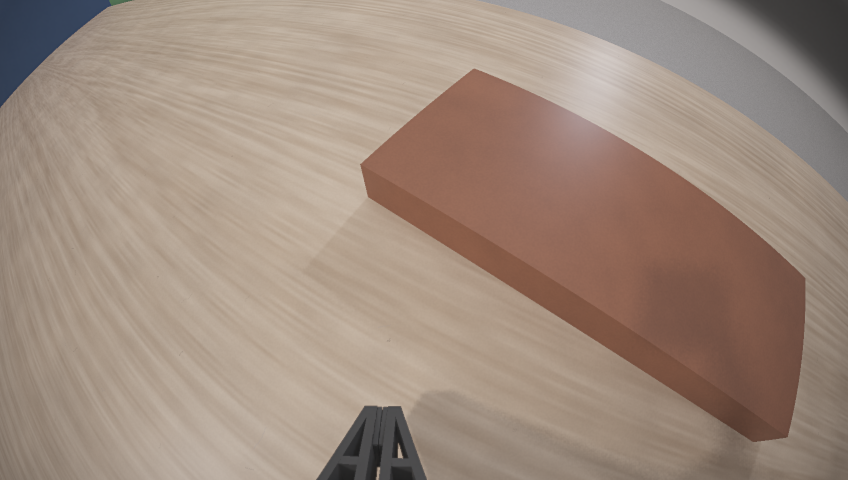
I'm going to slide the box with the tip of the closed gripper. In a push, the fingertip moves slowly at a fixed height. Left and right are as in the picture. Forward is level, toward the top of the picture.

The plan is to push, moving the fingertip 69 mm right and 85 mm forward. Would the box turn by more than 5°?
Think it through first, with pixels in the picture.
The push goes from [384, 418] to [563, 185].
In the picture, it goes mostly up.
The center of mass is at [634, 241]. Projected to the push's height, it's at [641, 233].
The push's line passes left of the center of mass.
Pushing up, left of the center of mass, turns it clockwise.
Answer: Yes

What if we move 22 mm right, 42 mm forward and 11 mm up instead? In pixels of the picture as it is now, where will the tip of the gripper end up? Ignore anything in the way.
[459, 273]

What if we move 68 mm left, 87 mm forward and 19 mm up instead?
[222, 159]

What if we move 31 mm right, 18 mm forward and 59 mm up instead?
[553, 289]

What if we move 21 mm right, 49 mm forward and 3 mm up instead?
[453, 262]
